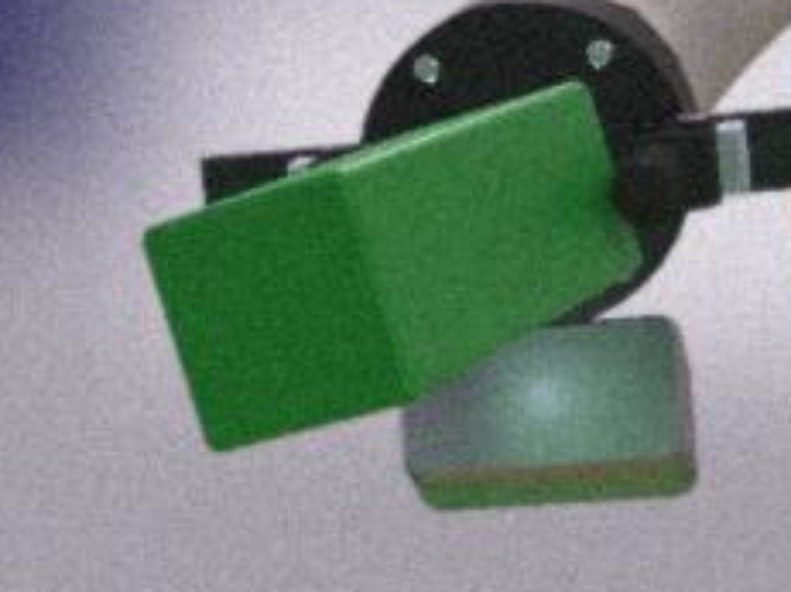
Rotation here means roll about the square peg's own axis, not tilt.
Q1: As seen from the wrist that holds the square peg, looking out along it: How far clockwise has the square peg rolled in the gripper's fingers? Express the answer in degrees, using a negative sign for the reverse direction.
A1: 13
